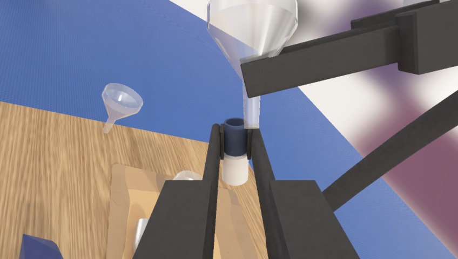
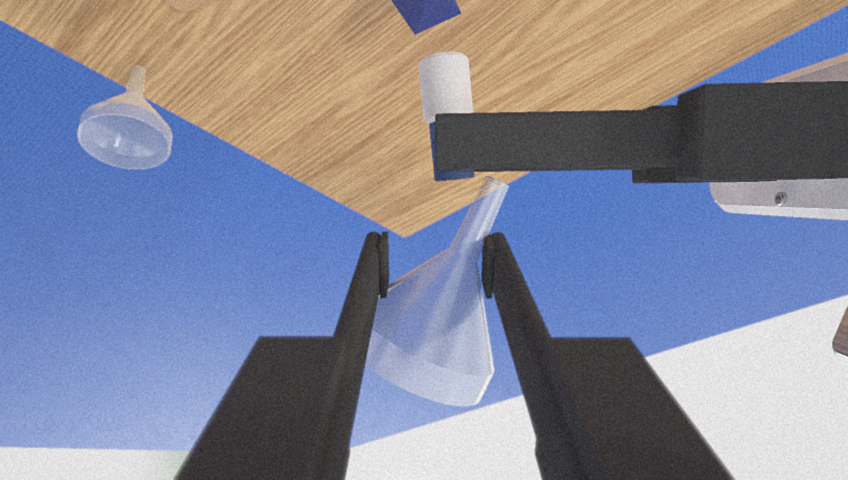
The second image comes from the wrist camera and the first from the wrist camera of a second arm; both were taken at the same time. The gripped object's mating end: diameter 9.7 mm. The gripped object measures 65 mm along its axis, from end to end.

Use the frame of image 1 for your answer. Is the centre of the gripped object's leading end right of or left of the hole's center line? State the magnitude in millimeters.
9 mm right
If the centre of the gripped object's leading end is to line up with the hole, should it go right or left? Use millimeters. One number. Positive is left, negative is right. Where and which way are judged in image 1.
9
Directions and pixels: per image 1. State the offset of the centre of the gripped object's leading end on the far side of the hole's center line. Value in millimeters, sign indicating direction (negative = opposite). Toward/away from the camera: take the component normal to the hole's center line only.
-13
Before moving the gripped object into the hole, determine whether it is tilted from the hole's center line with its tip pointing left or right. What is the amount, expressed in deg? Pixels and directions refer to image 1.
1° right
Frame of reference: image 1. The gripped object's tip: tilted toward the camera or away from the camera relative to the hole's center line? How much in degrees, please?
30° toward
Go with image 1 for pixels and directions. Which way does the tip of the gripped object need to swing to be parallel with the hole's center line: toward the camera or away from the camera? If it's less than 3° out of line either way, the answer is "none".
Away
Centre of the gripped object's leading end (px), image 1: (251, 128)
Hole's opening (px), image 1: (235, 122)
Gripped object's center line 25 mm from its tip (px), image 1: (251, 82)
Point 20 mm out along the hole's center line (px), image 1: (236, 88)
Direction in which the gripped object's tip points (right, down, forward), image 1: [-0.01, 1.00, -0.10]
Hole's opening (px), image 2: (454, 179)
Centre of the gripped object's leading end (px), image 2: (497, 180)
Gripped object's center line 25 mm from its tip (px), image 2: (464, 252)
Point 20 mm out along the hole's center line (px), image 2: (460, 238)
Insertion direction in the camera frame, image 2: [-0.10, -0.99, -0.09]
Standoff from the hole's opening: 2 mm
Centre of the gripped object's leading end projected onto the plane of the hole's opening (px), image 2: (497, 174)
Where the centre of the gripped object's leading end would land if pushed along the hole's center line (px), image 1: (251, 131)
